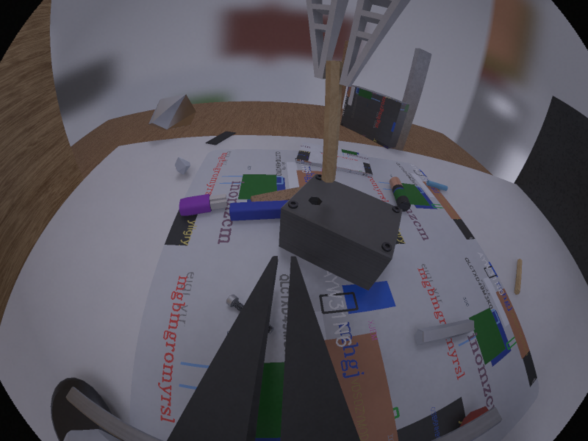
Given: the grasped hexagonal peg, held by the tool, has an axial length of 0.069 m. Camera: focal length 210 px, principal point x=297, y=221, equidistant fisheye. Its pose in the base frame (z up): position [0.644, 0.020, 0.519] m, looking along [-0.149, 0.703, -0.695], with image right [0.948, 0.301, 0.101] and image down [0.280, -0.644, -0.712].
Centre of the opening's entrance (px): x=315, y=200
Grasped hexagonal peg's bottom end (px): x=328, y=179
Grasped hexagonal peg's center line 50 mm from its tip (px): x=333, y=97
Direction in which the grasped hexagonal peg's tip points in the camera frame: [0.01, 0.76, 0.65]
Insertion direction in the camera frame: [-0.10, 0.71, 0.69]
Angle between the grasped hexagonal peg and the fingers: 11.8°
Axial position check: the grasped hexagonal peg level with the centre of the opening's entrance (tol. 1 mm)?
No
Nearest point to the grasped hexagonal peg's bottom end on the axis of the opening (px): x=319, y=178
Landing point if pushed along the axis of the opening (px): x=323, y=202
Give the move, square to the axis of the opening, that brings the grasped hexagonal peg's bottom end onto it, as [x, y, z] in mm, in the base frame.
[-5.3, -0.7, 0.0]
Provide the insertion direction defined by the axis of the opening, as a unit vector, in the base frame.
[0.00, 0.00, -1.00]
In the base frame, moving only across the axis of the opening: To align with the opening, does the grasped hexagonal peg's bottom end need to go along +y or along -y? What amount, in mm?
-y, 0.7 mm
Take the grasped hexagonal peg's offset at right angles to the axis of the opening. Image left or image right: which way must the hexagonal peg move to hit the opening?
Image left
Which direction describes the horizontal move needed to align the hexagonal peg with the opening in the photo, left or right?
Left
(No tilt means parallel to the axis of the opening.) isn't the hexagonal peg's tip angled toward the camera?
yes
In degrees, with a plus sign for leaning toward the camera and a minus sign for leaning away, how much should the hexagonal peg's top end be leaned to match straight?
+2.0°
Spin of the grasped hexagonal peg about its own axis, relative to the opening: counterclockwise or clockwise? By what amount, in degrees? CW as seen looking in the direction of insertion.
Can't tell exactly from this view: probably between 22.0° clockwise and 9.0° counterclockwise. A closer look or another angle would help.
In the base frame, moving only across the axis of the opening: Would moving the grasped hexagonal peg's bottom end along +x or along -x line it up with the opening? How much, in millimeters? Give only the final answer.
-x, 5.3 mm
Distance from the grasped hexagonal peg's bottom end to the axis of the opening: 5.3 mm
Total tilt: 7.4°
